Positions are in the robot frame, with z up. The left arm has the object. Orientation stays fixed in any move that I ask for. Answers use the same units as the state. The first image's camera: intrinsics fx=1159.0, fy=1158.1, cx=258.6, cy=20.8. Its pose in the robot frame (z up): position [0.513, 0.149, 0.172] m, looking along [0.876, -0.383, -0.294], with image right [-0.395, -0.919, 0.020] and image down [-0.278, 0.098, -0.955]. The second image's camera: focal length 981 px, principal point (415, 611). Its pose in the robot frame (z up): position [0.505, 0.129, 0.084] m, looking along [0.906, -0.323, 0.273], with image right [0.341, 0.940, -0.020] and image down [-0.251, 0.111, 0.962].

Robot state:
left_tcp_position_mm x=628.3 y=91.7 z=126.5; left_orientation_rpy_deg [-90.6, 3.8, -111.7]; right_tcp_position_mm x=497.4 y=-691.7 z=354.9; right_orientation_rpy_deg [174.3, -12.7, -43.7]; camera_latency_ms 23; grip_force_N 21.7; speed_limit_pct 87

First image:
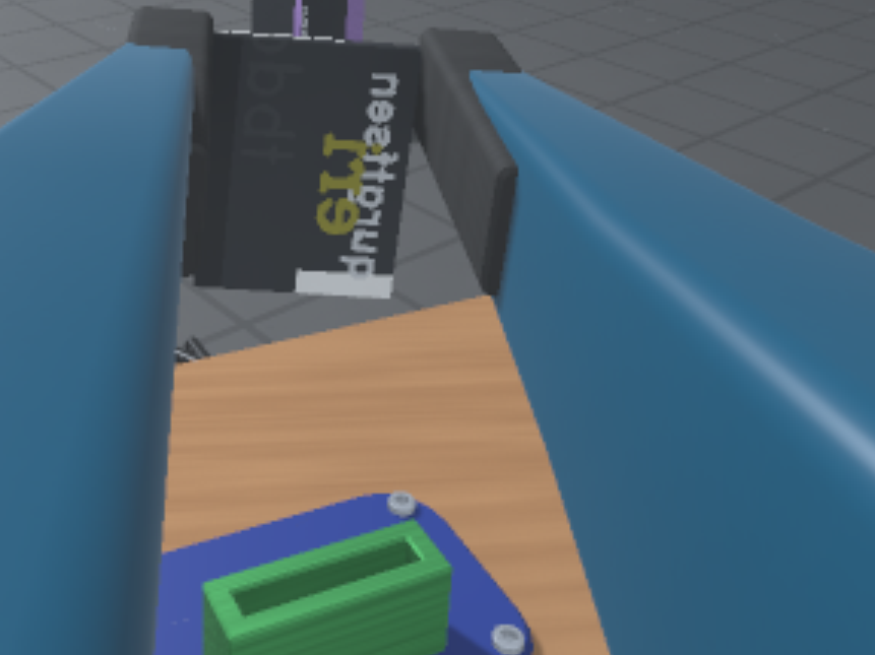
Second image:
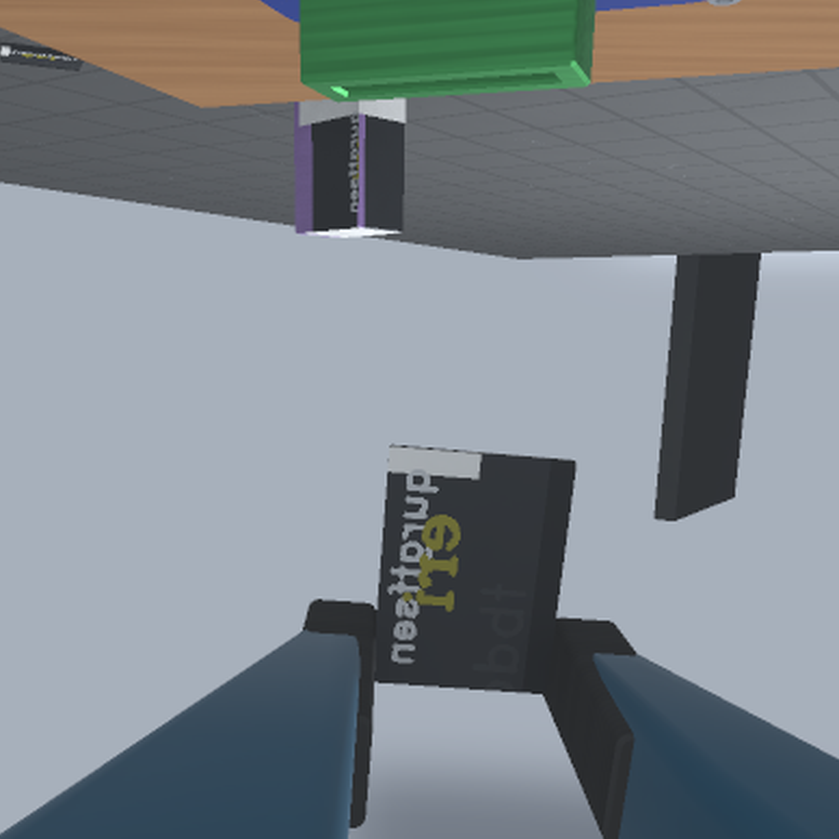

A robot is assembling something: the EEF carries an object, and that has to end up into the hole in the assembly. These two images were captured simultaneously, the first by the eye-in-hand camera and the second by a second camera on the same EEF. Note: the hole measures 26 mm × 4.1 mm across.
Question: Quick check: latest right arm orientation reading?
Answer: [174.3, -12.7, -43.7]
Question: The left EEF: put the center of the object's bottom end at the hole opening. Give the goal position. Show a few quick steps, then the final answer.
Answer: Now at x=628.3 y=91.7 z=126.5
Move by x=-2.8 y=-5.6 z=-42.3
x: 628.3 - 2.8 = 625.5
y: 91.7 - 5.6 = 86.1
z: 126.5 - 42.3 = 84.2
Answer: x=625.5 y=86.1 z=84.2
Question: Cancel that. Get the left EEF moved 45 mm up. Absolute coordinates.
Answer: x=628.3 y=91.7 z=171.5
